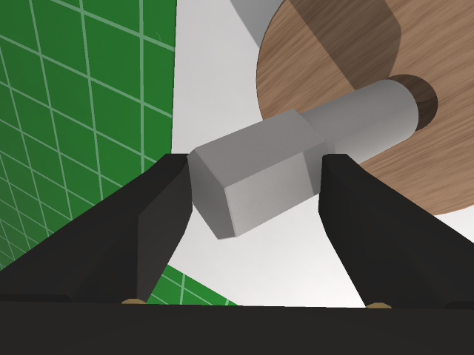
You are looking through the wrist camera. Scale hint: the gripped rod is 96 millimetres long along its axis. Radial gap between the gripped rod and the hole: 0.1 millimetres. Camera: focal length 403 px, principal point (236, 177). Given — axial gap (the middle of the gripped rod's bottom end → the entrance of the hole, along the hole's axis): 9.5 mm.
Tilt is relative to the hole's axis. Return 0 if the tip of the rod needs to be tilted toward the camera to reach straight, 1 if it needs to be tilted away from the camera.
1
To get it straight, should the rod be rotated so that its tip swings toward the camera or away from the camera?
Away from the camera
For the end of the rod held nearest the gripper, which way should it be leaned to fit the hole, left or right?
right
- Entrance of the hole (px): (402, 104)
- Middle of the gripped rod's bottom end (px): (389, 111)
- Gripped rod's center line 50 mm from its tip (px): (305, 150)
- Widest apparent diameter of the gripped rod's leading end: 64 px
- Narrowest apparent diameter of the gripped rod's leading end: 51 px
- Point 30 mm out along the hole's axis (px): (388, 134)
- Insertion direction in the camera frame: [0.48, -0.54, 0.69]
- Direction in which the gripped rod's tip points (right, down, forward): [0.83, -0.38, 0.41]
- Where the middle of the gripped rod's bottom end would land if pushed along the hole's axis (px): (394, 102)
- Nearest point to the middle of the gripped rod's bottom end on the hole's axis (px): (398, 113)
